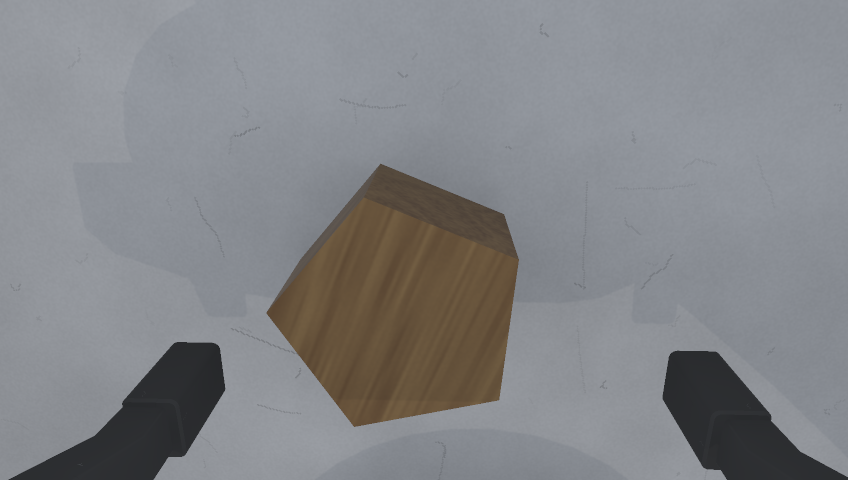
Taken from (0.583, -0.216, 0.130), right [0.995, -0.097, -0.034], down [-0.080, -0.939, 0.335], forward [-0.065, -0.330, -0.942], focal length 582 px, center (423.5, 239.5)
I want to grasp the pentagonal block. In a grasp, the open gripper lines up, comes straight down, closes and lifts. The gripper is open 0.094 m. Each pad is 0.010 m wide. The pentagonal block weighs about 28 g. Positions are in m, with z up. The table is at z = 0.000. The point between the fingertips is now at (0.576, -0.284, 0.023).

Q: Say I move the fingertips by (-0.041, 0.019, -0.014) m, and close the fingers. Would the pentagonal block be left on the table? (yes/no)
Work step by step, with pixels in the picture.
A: Open fingertips: (57, 273) and (462, 279)
Their height above the table: 0.008 m
Way in: a finger hits the pentagonal block at (467, 342).
Answer: yes
